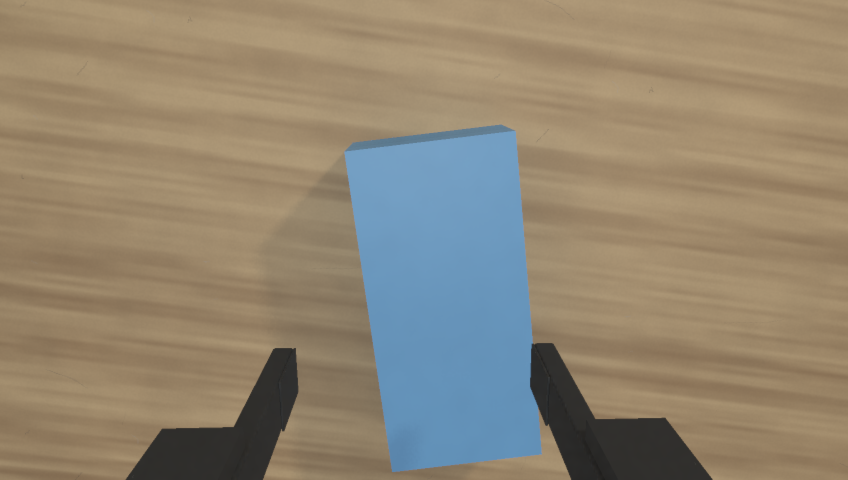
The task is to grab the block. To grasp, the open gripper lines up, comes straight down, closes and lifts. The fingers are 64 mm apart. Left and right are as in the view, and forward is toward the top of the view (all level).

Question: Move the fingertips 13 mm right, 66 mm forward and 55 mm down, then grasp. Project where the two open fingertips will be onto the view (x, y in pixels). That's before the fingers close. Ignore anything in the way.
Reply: [354, 115] and [545, 113]

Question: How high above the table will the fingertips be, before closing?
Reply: 8 mm

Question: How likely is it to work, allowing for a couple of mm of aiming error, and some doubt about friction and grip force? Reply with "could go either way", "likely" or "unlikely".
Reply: unlikely
